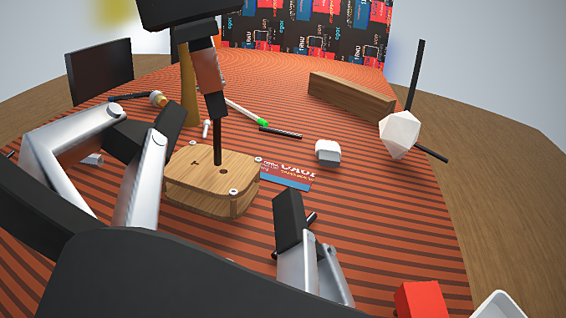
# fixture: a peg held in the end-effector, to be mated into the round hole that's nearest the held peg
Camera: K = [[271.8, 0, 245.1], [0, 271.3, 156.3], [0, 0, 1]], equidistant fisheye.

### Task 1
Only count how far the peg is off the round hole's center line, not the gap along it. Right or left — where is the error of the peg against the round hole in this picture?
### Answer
Left
